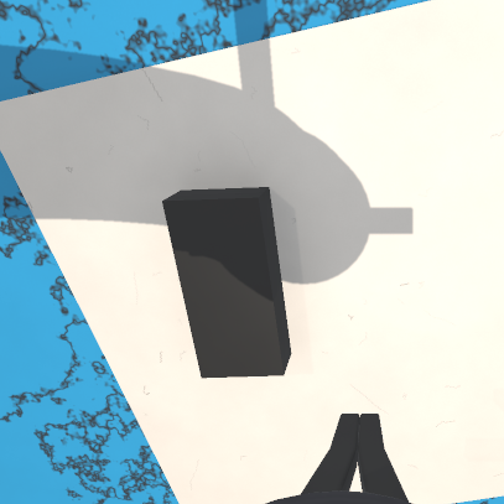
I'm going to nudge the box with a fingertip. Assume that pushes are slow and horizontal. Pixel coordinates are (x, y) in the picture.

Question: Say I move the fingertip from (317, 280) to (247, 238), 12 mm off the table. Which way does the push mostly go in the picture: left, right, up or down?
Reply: left

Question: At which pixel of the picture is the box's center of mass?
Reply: (234, 286)

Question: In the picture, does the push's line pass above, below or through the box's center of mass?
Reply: Above it

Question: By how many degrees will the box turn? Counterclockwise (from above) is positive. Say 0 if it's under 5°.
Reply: 22
